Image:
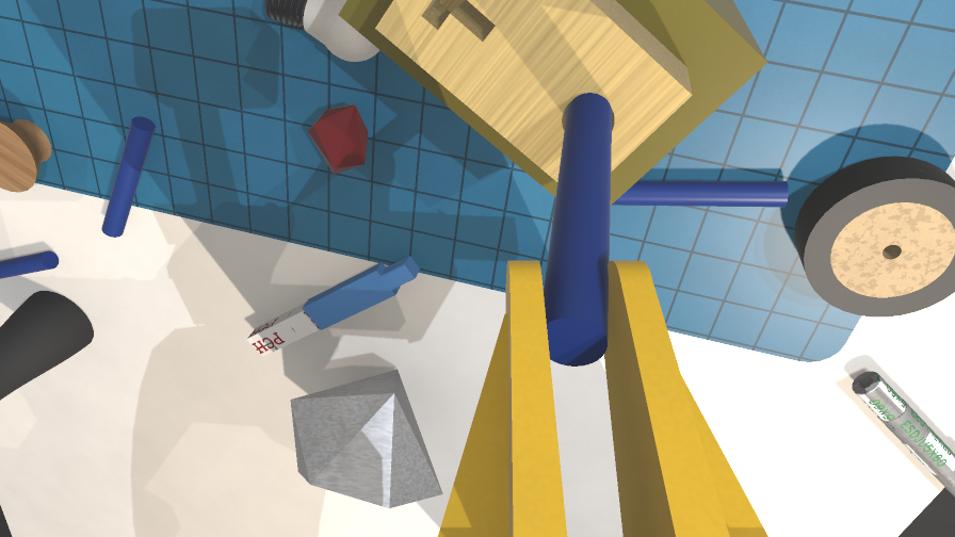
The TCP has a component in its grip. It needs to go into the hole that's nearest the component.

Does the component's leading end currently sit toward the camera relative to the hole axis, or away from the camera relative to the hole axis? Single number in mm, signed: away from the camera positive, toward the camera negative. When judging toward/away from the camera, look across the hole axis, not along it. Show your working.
Tip at [589, 113], hole at [588, 120]
Gap along the axis ≈ 0.9 mm
Pushed straight in, it lands at [589, 112]
Its miss has a component of 8.7 px toward the camera
Scale that way ≈ 4.79 px/mm
Offset = 8.7 / 4.79 = 1.8 mm
Answer: -1.8

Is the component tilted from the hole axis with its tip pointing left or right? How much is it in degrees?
Left, 4°

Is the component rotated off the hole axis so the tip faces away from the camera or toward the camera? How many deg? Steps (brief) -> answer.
If it were straight, the component would be seen about 19° from end-on
It's seen about 27° from end-on
Its back end leans 27 - 19 = 8° away from the camera, so its tip points toward the camera
Answer: Toward, 8°
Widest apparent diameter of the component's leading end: 45 px
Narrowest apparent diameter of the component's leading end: 41 px
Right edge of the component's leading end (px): [611, 117]
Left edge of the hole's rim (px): [562, 116]
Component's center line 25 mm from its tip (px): [584, 180]
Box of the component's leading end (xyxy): [566, 92, 611, 133]
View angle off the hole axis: 20°
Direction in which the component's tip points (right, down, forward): [0.16, -0.64, 0.75]
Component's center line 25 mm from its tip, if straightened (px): [578, 162]
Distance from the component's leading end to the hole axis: 1.8 mm
